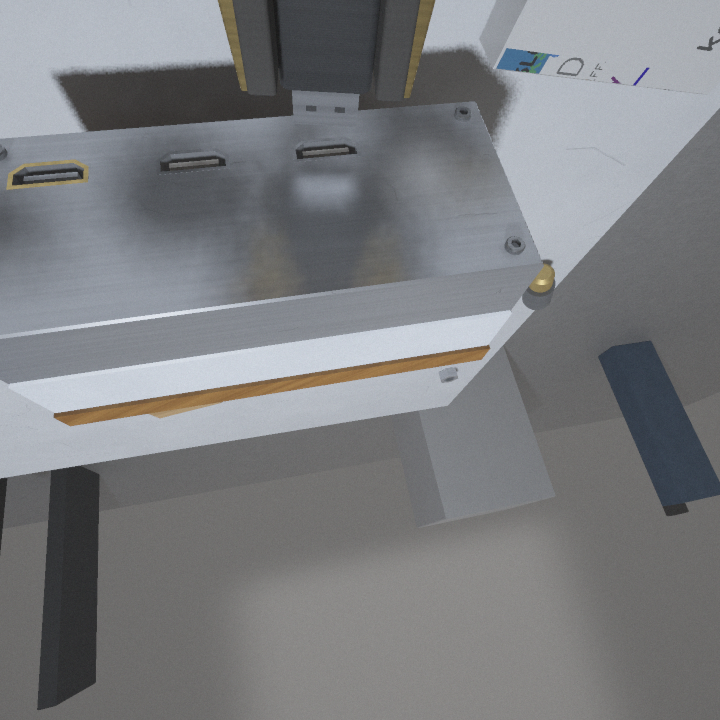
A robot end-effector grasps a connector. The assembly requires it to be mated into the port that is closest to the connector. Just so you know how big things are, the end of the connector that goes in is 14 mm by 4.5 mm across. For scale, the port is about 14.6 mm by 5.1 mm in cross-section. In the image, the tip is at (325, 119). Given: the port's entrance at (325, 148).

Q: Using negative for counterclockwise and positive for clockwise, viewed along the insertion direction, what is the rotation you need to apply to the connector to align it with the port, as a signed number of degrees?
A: -9.7°
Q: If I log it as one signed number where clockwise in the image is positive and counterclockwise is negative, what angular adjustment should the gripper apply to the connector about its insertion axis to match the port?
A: -9.7°
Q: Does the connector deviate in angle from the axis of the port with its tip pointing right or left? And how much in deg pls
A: 0.7° left
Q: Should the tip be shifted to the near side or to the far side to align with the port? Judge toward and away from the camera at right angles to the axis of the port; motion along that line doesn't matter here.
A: near side
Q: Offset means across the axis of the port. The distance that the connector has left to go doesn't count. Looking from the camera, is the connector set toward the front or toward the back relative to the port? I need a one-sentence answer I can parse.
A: It is set toward the back.
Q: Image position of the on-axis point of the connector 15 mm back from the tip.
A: (326, 52)
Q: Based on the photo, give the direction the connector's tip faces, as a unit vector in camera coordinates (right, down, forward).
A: [-0.08, 0.40, 0.91]
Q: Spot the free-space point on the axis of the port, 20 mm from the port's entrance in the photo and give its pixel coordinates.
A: (325, 67)
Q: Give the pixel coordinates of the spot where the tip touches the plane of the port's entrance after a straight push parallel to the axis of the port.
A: (325, 146)
